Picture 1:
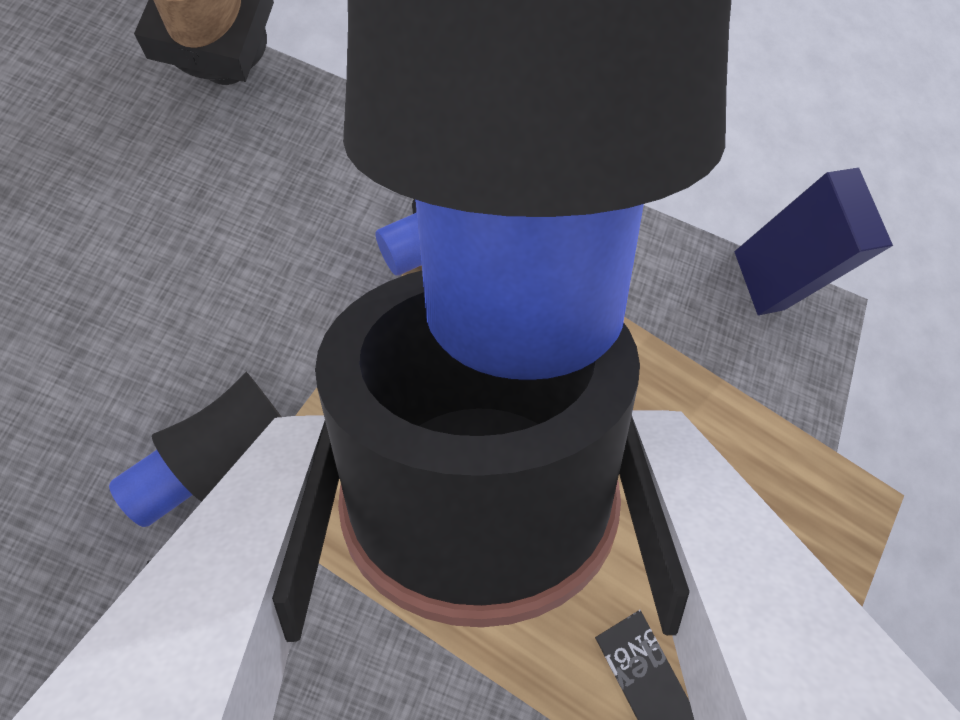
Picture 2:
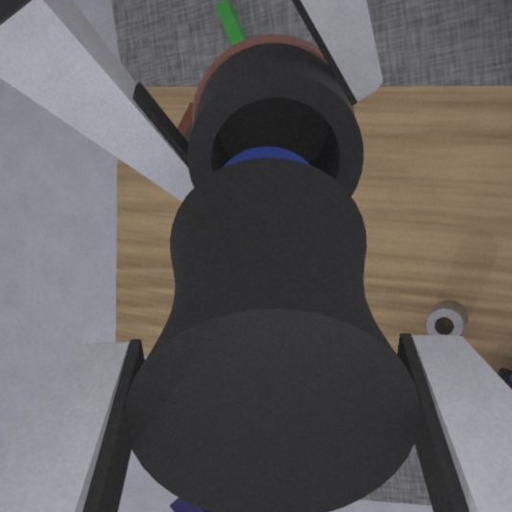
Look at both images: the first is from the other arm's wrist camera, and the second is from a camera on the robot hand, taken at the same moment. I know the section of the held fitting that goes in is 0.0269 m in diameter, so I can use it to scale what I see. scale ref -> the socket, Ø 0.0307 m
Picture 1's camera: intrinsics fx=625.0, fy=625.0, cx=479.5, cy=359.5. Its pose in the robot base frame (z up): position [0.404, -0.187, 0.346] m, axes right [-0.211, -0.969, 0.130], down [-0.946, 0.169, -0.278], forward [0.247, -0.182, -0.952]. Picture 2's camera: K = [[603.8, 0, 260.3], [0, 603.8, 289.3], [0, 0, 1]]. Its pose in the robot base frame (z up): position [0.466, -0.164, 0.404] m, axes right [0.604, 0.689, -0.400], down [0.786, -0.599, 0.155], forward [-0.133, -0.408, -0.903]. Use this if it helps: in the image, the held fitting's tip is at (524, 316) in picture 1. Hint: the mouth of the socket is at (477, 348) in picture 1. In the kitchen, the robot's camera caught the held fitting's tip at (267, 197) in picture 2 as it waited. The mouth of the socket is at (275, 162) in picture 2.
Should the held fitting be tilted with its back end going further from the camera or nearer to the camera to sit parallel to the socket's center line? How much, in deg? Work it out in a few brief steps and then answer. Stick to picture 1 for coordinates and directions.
If it were straight, the held fitting would be seen about 53° from end-on
It's seen about 52° from end-on
Its back end leans 53 - 52 = 1° nearer to the camera, so its tip points further from the camera
Answer: Further, 1°
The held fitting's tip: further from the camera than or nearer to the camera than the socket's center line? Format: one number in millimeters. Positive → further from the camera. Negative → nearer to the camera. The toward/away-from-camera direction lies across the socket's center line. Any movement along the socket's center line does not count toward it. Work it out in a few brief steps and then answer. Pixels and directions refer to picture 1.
Picture 1: tip at (524, 316), socket at (477, 348)
Picture 2: tip at (267, 197), socket at (275, 162)
Let g be the gap along the axis, d the offset away from picture 1's camera, and s the offset to the right in picture 1
s ≈ 6.2 mm
In picture 1 it looks 4.4 mm out along the axis: 0.77 g + 0.64 d - 0.03 s = 4.4
In picture 2 it looks 8.3 mm out along the axis: 0.38 g + 0.83 d + 0.41 s = 8.3
Solving: g = 0.3 mm, d = 6.8 mm
Answer: 6.8
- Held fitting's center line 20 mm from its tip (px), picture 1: (528, 181)
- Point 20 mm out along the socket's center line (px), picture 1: (475, 209)
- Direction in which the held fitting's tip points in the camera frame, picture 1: [0.02, 0.75, 0.67]
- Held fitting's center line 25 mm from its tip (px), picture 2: (268, 247)
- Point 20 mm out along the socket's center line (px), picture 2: (277, 199)
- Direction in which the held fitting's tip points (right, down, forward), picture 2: [0.00, -0.55, 0.84]
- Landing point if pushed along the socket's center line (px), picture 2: (267, 196)
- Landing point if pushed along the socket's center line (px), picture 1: (523, 318)
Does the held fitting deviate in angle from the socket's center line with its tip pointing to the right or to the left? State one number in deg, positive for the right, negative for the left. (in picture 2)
0
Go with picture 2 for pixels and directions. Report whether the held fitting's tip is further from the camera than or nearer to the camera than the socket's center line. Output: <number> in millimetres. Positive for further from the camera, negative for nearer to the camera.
8.9
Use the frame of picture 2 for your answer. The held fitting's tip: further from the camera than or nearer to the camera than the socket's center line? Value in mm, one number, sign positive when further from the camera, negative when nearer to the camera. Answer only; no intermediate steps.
8.9
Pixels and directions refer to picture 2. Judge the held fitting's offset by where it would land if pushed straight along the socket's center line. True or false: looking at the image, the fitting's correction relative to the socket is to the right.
True
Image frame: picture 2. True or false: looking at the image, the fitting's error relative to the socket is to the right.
False
